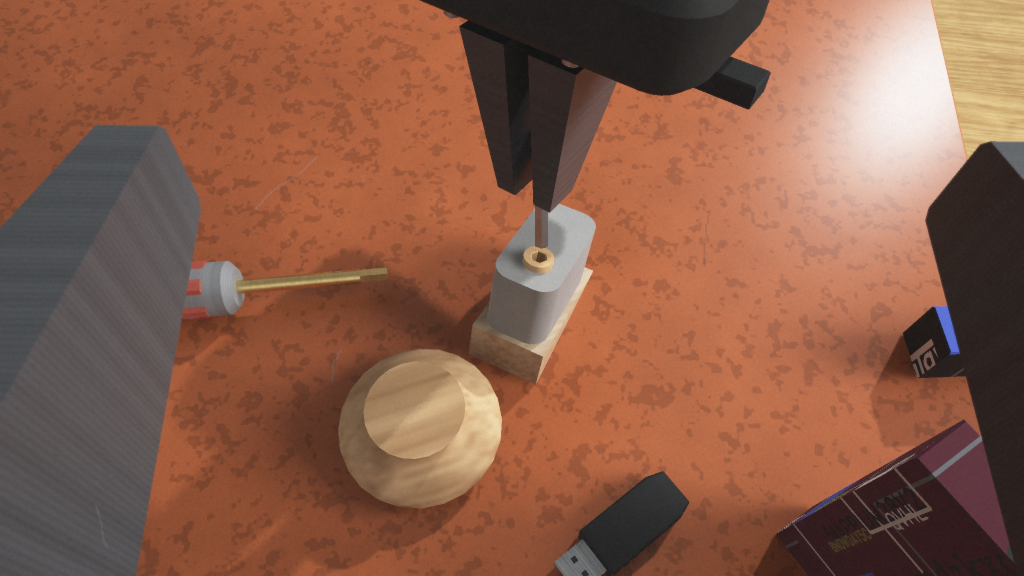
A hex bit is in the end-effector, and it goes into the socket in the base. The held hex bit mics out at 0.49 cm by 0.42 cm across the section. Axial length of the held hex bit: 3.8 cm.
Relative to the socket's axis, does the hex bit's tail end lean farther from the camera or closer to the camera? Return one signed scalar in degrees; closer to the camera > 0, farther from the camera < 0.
-12.4
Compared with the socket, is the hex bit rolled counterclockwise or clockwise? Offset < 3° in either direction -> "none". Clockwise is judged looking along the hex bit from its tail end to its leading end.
clockwise
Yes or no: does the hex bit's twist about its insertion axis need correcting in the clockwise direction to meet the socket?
No
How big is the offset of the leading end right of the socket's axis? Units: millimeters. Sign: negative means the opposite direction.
+0.1
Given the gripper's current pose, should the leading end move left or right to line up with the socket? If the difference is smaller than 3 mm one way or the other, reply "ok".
ok
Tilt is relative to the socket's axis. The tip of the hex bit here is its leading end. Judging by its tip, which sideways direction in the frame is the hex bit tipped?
Right
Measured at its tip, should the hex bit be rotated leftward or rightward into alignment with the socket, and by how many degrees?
Leftward, 10.7°
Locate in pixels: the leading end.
[541, 245]
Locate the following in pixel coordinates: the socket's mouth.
[539, 256]
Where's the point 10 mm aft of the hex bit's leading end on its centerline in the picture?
[541, 218]
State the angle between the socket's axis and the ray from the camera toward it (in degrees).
47.7°
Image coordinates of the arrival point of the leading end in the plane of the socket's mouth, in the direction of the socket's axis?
[539, 256]
